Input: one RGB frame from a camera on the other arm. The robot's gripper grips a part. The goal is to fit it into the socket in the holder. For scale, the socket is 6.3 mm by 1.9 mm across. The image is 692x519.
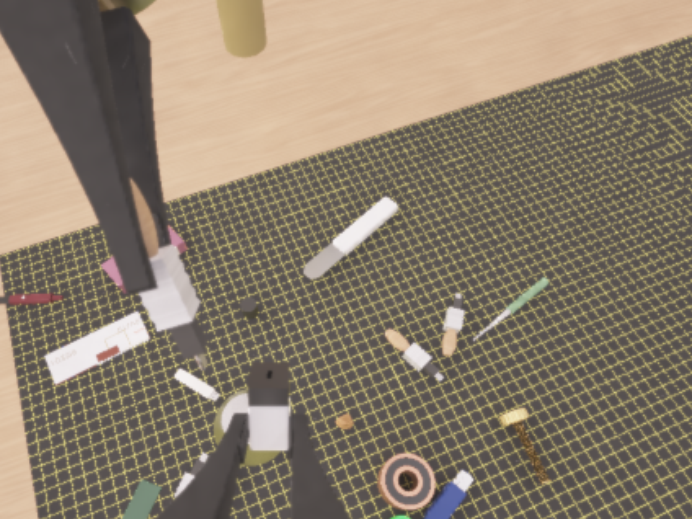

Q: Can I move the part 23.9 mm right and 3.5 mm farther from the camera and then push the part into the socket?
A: Not yet. Swing the part's tail end 18° right, pivoting on its leading end. Then make that move, and slide it straight in.
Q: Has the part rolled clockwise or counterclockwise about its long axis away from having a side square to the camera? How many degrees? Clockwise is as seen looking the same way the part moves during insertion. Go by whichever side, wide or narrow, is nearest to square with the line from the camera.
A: Can't tell exactly from this view: probably between 39° clockwise and 5° counterclockwise. I'd look again from closer, or from another side.
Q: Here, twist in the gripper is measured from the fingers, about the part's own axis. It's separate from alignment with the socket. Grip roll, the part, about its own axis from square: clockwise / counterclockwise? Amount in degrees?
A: Unclear from this view: somewhere between 24° clockwise and 20° counterclockwise. A closer look or another angle would help.
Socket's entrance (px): (269, 374)
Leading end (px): (204, 366)
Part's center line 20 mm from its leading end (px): (180, 318)
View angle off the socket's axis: 60°
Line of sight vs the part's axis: 64°
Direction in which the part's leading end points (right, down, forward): [0.28, 0.84, 0.47]
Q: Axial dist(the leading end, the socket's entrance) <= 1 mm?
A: No
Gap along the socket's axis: 7.6 mm
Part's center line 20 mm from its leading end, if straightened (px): (199, 314)
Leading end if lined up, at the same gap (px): (269, 357)
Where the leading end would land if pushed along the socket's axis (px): (205, 383)
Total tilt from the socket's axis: 18°
